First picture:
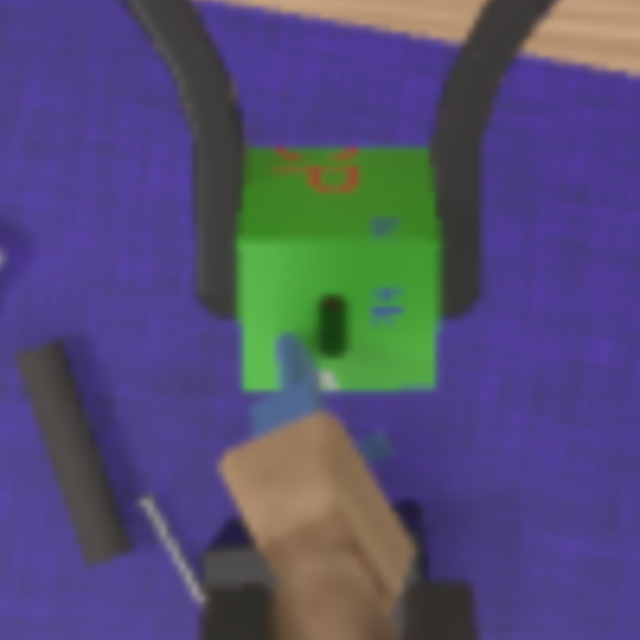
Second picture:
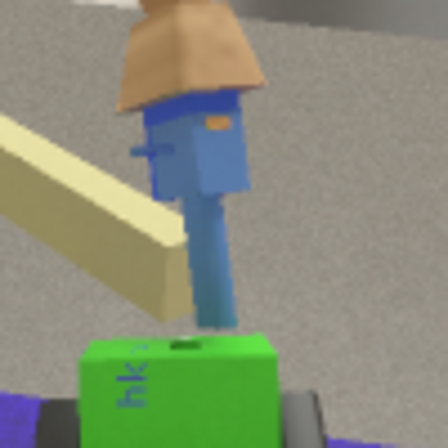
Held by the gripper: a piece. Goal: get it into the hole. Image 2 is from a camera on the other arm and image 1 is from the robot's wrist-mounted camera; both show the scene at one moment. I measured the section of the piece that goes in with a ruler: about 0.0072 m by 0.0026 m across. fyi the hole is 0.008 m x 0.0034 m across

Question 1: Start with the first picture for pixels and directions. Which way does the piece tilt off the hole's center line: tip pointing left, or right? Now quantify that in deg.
Left, 6°
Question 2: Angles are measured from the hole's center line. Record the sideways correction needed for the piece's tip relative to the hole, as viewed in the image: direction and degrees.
Right, 6°
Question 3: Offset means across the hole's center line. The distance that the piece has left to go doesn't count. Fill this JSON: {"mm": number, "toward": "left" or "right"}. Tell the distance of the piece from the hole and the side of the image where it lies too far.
{"mm": 4, "toward": "left"}
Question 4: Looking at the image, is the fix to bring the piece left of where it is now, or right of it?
The fix is to bring it right.
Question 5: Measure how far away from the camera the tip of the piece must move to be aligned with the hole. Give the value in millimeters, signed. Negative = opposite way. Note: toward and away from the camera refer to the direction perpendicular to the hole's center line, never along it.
-3
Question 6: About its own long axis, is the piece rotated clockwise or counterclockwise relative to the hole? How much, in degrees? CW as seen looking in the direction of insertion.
Counterclockwise, 25°
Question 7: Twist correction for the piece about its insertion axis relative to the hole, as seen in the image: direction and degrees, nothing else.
clockwise 25°
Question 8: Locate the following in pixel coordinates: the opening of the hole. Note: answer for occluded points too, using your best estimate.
(332, 326)
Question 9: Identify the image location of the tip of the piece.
(297, 358)
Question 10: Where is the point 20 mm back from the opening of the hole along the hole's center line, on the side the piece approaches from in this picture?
(332, 438)
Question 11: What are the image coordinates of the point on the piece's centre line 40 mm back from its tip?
(335, 620)
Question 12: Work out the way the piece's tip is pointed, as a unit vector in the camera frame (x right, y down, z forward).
[-0.17, -0.52, 0.84]
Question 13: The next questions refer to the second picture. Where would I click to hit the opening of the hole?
(184, 345)
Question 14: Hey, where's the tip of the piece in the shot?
(216, 327)
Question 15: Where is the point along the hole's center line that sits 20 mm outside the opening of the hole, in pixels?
(180, 161)
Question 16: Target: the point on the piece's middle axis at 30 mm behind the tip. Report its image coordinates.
(183, 60)
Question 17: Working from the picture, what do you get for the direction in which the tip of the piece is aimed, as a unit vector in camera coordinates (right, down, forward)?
[0.12, 0.99, 0.04]
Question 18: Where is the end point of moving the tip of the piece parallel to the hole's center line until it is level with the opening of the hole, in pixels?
(217, 340)
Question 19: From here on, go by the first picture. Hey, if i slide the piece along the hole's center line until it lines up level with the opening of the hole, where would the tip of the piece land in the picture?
(297, 351)
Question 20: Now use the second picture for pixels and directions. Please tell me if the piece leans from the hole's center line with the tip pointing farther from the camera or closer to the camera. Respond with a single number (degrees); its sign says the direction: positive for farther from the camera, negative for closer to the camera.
0
